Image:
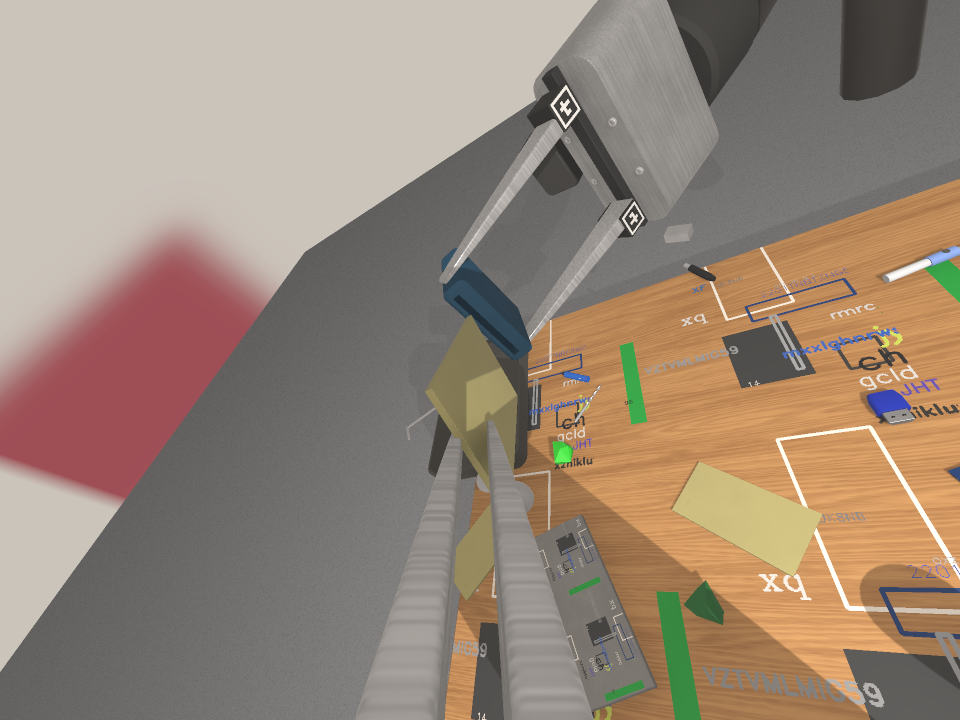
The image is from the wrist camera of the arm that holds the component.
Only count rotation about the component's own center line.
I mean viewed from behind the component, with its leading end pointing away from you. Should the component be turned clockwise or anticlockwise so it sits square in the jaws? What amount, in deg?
30° clockwise
